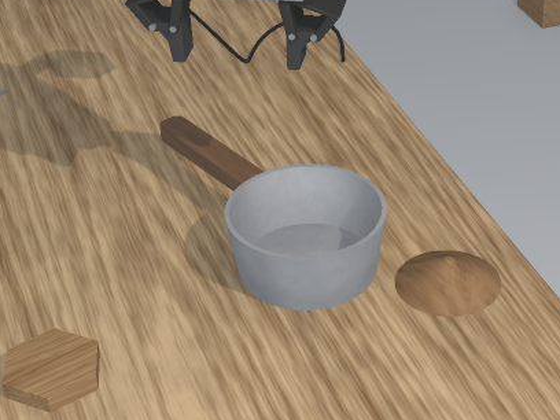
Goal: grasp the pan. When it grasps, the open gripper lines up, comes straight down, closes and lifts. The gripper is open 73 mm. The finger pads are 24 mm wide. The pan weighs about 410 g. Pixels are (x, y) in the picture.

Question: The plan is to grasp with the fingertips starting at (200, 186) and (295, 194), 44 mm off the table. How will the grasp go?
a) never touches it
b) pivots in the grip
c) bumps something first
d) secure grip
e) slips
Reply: b
